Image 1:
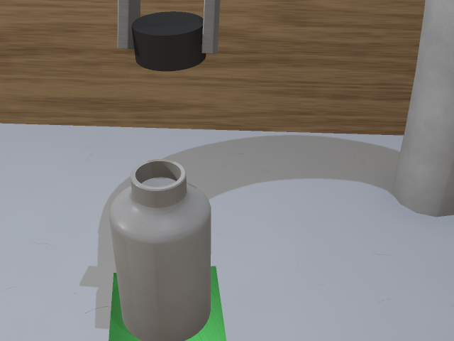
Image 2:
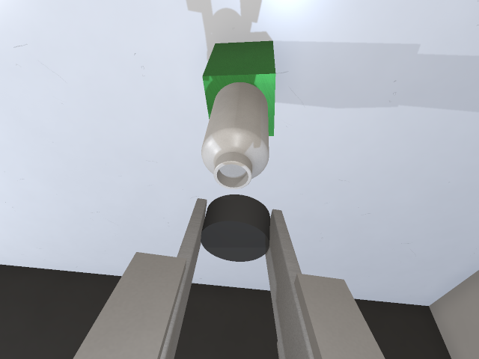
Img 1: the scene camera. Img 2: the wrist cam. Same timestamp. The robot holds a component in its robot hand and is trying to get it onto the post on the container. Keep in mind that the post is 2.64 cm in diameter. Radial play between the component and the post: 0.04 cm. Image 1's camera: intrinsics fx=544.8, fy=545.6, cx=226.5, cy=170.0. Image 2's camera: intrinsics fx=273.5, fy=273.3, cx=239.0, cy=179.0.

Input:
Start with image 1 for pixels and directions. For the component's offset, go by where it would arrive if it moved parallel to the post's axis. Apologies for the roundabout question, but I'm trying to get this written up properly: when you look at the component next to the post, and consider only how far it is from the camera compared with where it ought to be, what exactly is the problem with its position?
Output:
It's too far from the camera
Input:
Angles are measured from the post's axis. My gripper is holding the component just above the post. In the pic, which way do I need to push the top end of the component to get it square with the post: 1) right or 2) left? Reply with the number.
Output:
1
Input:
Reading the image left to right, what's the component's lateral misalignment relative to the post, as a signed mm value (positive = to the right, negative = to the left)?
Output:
+8 mm
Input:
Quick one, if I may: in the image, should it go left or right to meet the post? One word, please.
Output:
left
